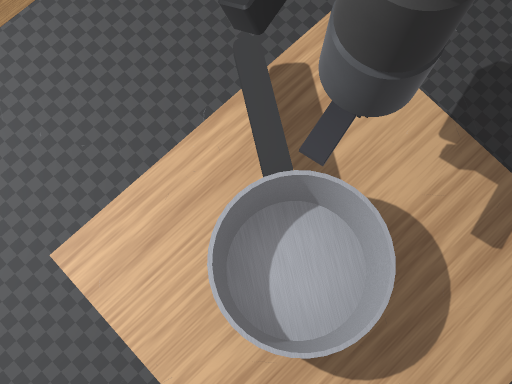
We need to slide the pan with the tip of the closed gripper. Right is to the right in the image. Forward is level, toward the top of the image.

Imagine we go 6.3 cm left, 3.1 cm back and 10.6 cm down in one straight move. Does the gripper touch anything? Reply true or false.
true
